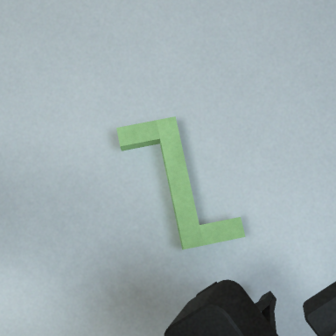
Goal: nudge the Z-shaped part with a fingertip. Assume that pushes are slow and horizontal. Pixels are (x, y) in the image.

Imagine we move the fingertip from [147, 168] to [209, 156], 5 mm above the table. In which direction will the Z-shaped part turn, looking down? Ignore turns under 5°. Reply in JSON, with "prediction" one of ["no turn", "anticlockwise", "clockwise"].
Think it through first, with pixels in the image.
In the image, it goes mostly right.
The center of mass is at [178, 182].
The push's line passes above the center of mass.
Pushing right, above the center of mass, turns it clockwise.
Answer: {"prediction": "clockwise"}
